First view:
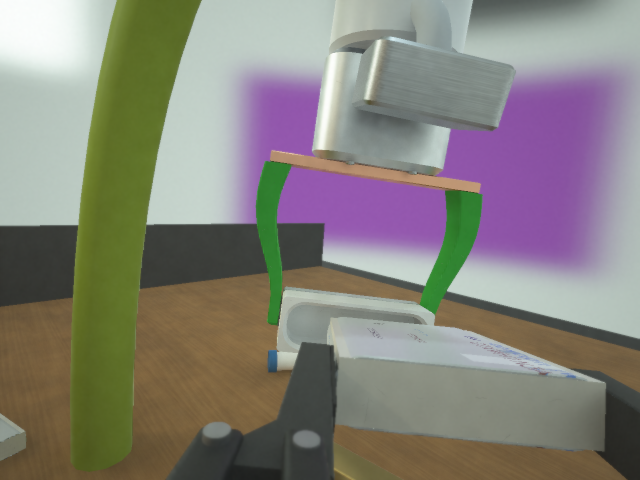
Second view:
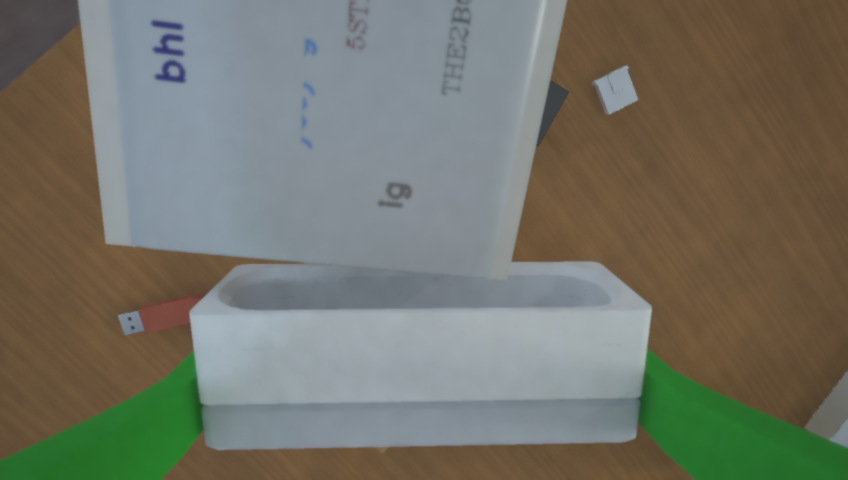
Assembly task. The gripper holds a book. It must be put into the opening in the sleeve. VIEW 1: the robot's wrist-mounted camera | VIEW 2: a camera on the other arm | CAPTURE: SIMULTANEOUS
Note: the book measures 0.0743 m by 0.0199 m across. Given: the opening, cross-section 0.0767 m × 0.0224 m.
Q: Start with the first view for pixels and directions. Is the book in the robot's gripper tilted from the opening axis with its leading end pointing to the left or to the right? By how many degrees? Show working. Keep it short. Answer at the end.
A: Leading end at (397, 341)
50 mm back along its center line: (425, 366)
If it were straight, that would be at (439, 386)
The difference has a component of 12.8 px to the left
At about 2.52 px/mm, that's 12.8 / 2.52 = 5.1 mm
Its tail end leans asin(5.1 / 50) = 6° that way, so its leading end points to the right
Answer: 6° right

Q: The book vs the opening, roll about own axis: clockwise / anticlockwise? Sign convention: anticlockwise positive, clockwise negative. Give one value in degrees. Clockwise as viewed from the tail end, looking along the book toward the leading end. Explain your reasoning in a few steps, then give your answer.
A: Across its leading end, its midline runs from (396, 360) to (399, 323)
Matched to the opening, that would run from (395, 360) to (399, 323)
So it's rolled about 2° anticlockwise
Answer: 2

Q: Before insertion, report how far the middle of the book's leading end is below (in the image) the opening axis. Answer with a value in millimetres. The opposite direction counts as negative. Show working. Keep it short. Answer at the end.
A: Leading end at (397, 341), opening at (357, 331)
Gap along the axis ≈ 8.8 mm
Pushed straight in, it lands at (392, 336)
Its miss has a component of 5.3 px toward the bottom of the picture
Scale that way ≈ 1.81 px/mm
Offset = 5.3 / 1.81 = 2.9 mm
Answer: 2.9

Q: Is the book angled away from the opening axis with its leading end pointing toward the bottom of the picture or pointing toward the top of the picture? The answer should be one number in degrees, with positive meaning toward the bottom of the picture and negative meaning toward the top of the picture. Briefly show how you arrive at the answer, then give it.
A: Leading end at (397, 341)
50 mm back along its center line: (425, 366)
If it were straight, that would be at (439, 386)
The difference has a component of 19.6 px toward the top of the picture
At about 2.54 px/mm, that's 19.6 / 2.54 = 7.7 mm
Its tail end leans asin(7.7 / 50) = 9° that way, so its leading end points toward the bottom of the picture
Answer: 9
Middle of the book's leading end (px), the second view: (322, 243)
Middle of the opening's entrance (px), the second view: (421, 284)
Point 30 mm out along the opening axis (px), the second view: (421, 136)
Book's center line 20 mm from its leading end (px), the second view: (328, 145)
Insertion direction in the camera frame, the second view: [0.00, 0.97, 0.26]
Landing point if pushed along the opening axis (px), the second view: (324, 284)

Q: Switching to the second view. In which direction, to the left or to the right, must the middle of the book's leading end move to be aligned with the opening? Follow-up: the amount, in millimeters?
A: 19.8 mm right

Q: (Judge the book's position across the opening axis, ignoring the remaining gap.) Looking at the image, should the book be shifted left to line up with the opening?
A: No

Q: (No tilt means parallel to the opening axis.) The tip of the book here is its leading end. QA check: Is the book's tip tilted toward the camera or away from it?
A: The tip is tilted 9° away from the camera.
